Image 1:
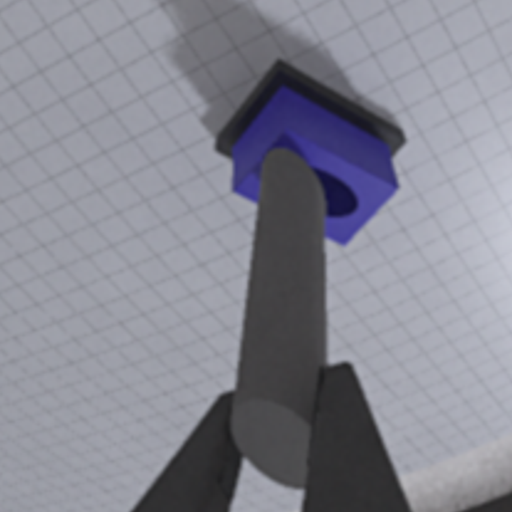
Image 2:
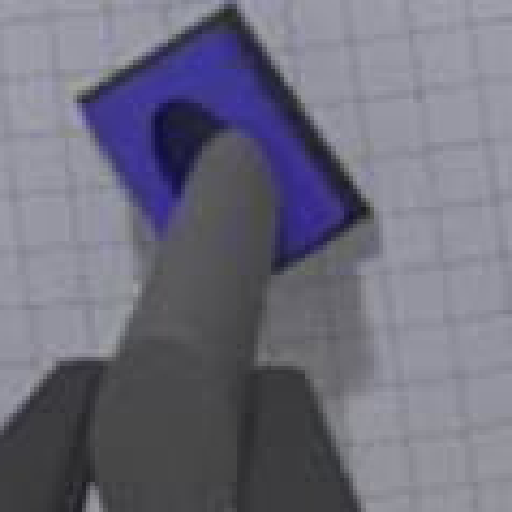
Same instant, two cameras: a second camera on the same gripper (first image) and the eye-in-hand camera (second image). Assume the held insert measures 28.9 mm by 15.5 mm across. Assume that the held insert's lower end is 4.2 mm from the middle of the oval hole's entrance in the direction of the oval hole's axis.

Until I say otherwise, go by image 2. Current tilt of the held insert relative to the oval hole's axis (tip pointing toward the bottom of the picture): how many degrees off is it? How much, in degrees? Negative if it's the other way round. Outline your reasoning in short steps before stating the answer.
Tip at (232,211)
50 mm back along its center line: (205,309)
If it were straight, that would be at (196,258)
The difference has a component of 51.5 px toward the bottom of the picture
At about 6.92 px/mm, that's 51.5 / 6.92 = 7.4 mm
Its rear end leans asin(7.4 / 50) = 9° that way, so its tip points toward the top of the picture
Answer: -9

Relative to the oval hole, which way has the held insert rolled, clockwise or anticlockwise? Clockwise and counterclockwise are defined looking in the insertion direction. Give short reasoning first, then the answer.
Across its tip, its midline runs from (188,210) to (277,211)
Matched to the oval hole, that would run from (195,232) to (270,188)
So it's rolled about 33° clockwise
Answer: clockwise

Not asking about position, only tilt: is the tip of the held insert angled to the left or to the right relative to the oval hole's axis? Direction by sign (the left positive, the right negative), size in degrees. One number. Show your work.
Tip at (232,211)
50 mm back along its center line: (205,309)
If it were straight, that would be at (196,258)
The difference has a component of 8.5 px to the right
At about 7.31 px/mm, that's 8.5 / 7.31 = 1.2 mm
Its rear end leans asin(1.2 / 50) = 1° that way, so its tip points to the left
Answer: 1

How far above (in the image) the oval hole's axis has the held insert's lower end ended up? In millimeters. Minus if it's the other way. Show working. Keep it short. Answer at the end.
Tip at (232,211), oval hole at (207,170)
Gap along the axis ≈ 4.2 mm
Pushed straight in, it lands at (235,207)
Its miss has a component of 36.7 px toward the bottom of the picture
Scale that way ≈ 5.51 px/mm
Offset = 36.7 / 5.51 = 6.7 mm
Answer: -6.7

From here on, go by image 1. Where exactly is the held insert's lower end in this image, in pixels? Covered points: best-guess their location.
(293,189)

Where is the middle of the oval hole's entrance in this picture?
(316,191)

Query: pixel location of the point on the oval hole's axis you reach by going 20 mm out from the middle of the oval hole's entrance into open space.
(322,236)

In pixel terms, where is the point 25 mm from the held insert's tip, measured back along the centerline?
(291,238)

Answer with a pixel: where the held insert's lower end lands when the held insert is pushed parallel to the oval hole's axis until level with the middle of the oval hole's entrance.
(293,180)

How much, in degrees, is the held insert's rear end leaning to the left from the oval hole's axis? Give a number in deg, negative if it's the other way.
4

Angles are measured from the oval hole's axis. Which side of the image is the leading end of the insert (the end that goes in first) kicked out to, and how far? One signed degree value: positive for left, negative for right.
-4°

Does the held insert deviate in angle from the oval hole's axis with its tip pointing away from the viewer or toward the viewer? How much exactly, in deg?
8 deg away

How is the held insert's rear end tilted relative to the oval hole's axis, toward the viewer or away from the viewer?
toward
